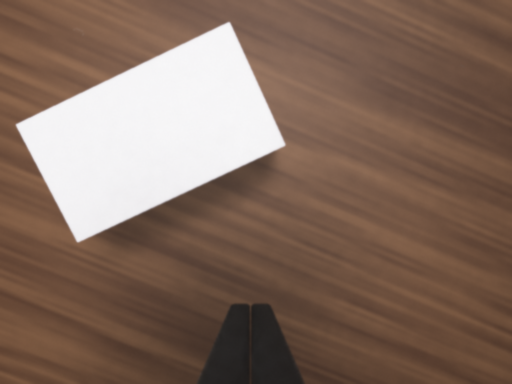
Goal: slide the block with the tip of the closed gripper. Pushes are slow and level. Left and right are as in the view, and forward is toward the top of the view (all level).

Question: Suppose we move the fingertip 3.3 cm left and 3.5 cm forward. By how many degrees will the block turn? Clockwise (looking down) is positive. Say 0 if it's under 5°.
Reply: 34

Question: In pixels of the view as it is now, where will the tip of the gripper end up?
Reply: (102, 164)

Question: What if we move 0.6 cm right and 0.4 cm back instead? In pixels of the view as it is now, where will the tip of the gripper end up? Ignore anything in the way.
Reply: (278, 333)
